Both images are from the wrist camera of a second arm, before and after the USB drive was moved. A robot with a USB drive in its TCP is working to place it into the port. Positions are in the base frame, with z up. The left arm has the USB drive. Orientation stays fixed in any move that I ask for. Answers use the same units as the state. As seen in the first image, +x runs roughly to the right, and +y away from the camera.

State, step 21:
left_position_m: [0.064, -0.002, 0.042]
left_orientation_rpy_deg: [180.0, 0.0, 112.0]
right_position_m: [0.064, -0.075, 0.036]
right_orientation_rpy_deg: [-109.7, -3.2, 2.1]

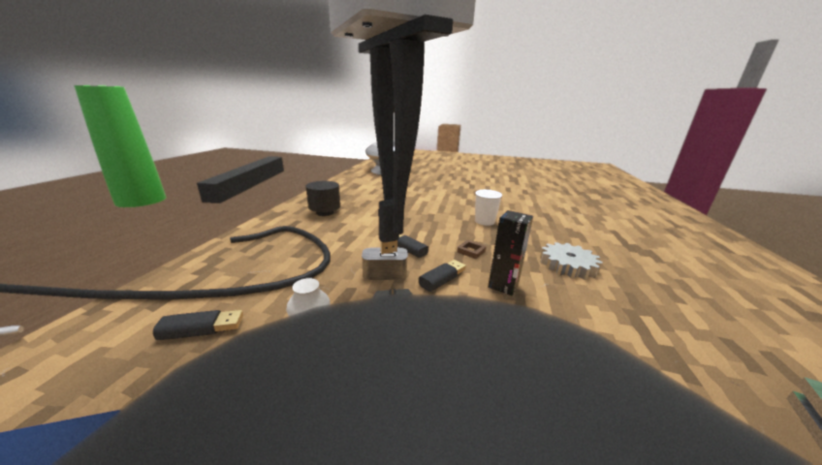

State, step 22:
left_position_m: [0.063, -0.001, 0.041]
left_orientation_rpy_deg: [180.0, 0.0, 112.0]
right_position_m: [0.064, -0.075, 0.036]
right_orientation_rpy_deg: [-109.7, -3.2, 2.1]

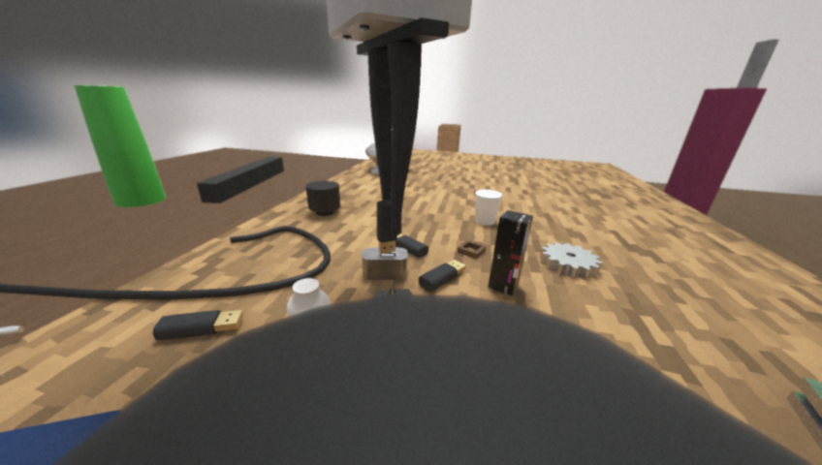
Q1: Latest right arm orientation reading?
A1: [-109.7, -3.2, 2.1]
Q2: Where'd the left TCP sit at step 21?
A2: [0.064, -0.002, 0.042]
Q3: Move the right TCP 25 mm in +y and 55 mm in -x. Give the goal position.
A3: [0.009, -0.050, 0.036]
